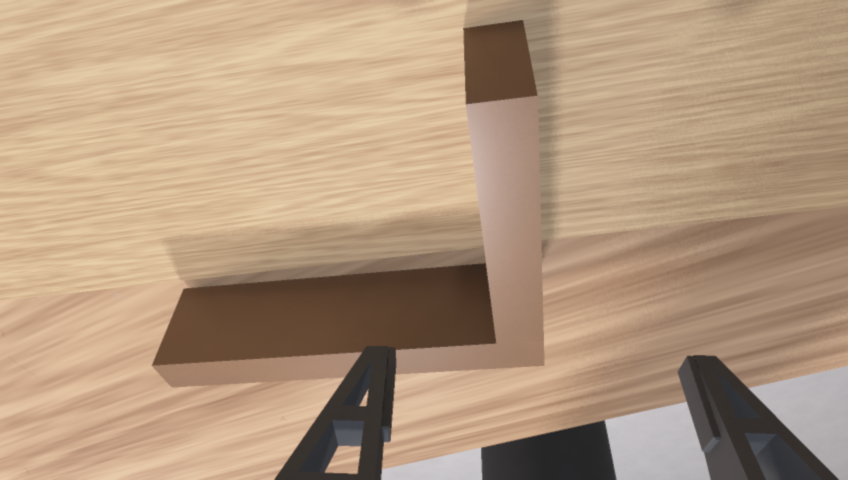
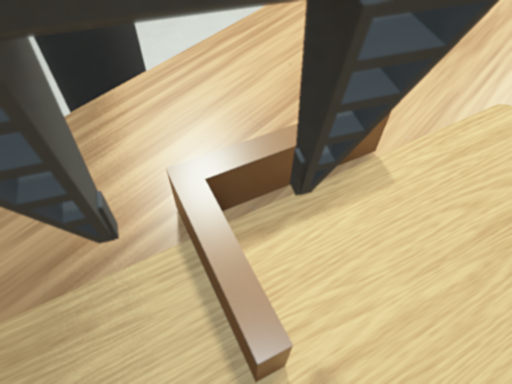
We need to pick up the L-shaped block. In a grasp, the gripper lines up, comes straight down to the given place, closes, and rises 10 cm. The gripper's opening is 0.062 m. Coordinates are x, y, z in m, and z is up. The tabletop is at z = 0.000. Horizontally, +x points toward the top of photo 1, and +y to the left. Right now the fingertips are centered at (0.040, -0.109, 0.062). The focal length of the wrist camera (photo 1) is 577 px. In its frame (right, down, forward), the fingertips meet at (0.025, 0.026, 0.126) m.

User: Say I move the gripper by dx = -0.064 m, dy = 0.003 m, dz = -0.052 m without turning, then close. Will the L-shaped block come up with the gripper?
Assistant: No

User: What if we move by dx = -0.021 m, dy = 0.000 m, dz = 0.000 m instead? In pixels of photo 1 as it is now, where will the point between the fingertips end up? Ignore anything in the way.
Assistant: (525, 406)

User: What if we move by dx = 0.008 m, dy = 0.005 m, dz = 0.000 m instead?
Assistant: (520, 336)

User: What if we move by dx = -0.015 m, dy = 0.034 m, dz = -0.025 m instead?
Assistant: (392, 306)

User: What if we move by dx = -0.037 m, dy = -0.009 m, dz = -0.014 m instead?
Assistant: (547, 386)
